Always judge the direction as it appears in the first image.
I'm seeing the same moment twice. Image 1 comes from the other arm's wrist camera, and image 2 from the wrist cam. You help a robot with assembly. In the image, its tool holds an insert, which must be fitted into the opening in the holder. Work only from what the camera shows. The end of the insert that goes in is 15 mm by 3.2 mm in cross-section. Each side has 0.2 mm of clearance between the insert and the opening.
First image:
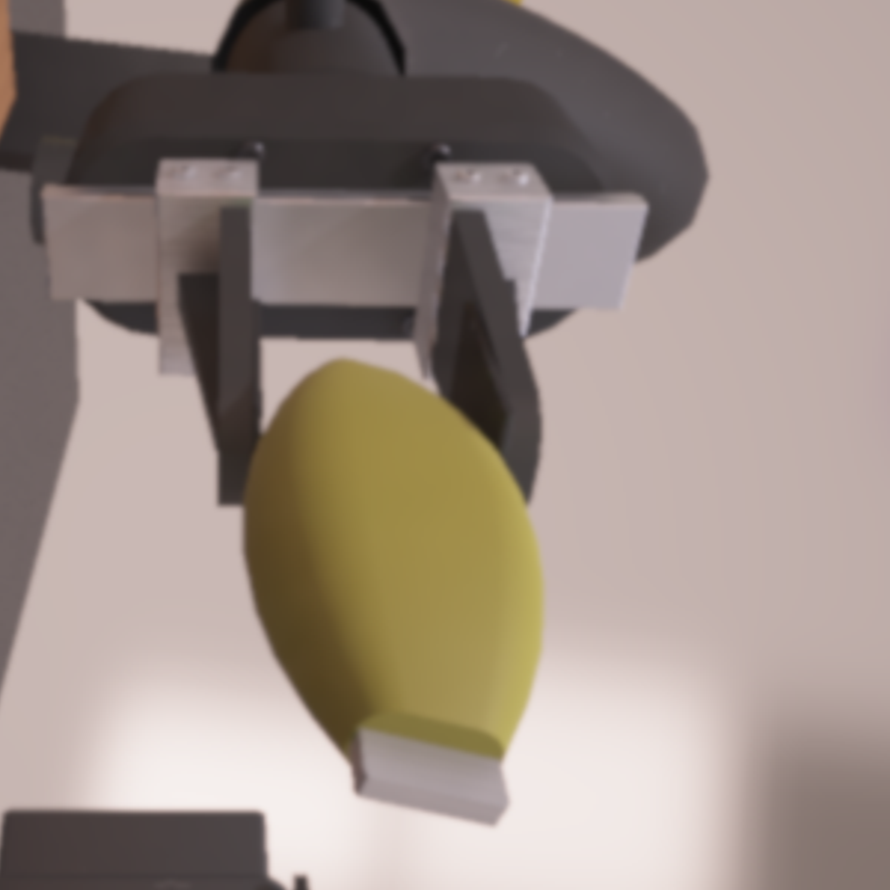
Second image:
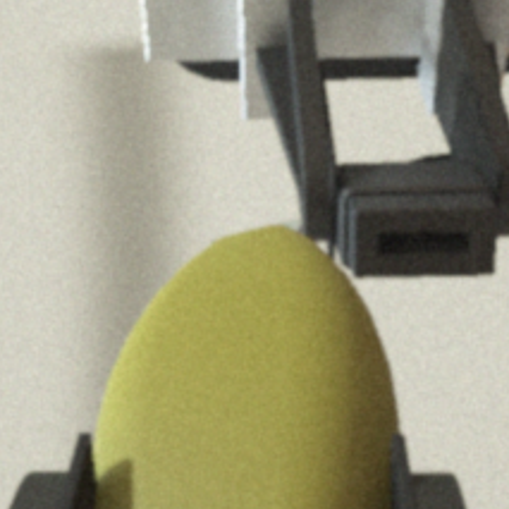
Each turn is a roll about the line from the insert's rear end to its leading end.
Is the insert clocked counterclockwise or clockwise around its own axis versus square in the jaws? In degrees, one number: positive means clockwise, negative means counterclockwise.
16
